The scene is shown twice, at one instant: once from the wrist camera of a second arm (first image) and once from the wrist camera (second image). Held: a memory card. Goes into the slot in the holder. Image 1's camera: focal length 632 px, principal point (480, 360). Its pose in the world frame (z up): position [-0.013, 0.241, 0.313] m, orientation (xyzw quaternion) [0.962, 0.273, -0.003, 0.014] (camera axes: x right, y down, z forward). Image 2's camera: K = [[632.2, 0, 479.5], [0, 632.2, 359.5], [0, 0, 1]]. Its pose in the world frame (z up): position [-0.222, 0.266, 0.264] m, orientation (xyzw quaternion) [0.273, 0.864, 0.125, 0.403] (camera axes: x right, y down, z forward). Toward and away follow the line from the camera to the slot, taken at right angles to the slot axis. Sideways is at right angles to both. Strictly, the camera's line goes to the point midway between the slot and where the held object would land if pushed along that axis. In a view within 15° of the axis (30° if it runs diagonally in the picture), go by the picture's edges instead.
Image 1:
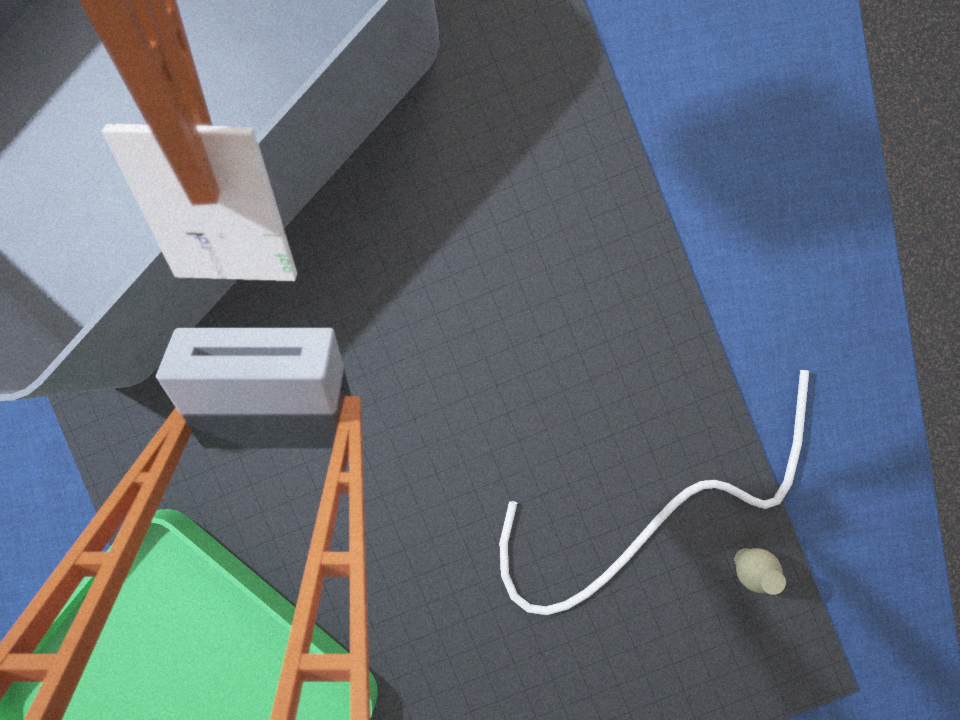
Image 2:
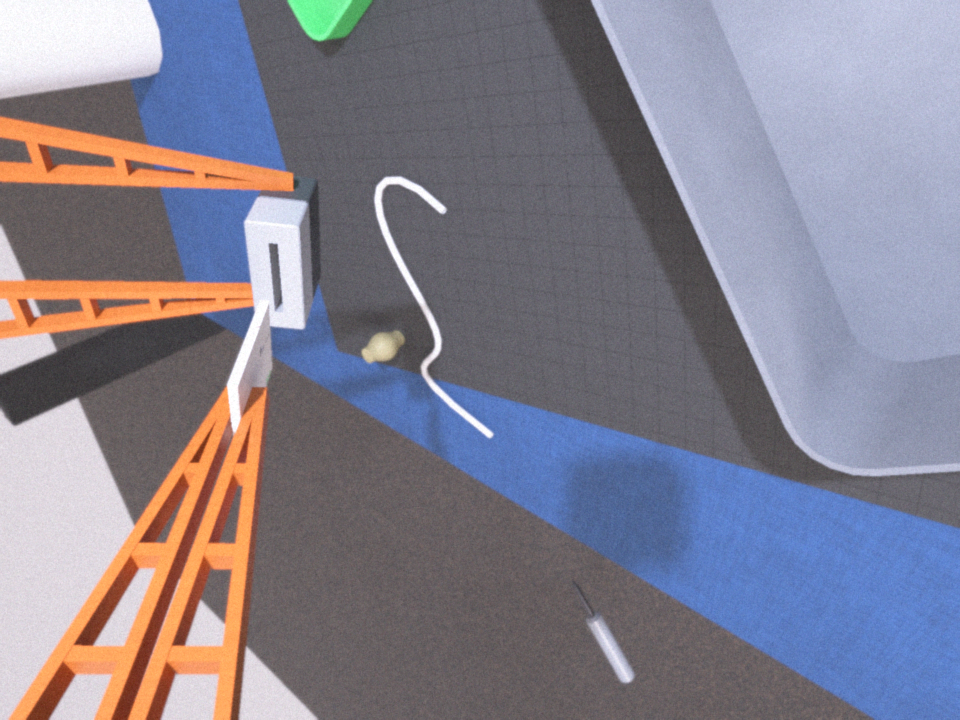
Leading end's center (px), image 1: (236, 276)
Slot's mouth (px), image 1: (247, 351)
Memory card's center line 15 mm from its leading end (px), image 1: (211, 214)
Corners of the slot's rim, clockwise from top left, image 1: (193, 346), (302, 346), (300, 356), (190, 356)
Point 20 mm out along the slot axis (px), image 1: (218, 287)
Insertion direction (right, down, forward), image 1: [0.00, 0.63, 0.78]
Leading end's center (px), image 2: (266, 335)
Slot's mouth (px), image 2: (276, 279)
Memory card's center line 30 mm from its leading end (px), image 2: (238, 416)
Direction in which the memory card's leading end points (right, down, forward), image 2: [-0.03, -0.67, 0.74]
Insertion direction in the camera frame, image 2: [-0.01, -0.67, 0.75]
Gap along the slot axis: 21.2 mm
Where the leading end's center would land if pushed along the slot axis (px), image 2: (283, 289)
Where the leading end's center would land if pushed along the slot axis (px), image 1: (264, 344)

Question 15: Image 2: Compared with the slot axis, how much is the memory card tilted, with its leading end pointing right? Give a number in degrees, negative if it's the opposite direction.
-1

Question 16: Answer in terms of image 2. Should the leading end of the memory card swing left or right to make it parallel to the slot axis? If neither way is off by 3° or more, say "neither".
neither

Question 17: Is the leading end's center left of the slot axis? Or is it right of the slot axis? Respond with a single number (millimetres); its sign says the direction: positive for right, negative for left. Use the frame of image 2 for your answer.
3.0

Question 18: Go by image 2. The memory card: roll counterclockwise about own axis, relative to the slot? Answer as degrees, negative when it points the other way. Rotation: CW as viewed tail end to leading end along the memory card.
-3

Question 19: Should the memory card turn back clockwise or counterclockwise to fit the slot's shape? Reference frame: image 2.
counterclockwise

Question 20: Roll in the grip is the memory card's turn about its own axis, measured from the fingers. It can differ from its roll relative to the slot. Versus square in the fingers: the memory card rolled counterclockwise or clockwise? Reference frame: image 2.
Clockwise

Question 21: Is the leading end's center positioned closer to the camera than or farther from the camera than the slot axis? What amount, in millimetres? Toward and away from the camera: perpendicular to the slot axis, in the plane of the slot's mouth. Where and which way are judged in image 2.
Farther, 2.7 mm

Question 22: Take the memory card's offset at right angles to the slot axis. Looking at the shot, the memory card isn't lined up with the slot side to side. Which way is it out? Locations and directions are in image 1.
Right

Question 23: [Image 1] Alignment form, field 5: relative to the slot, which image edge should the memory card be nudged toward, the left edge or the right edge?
Left edge
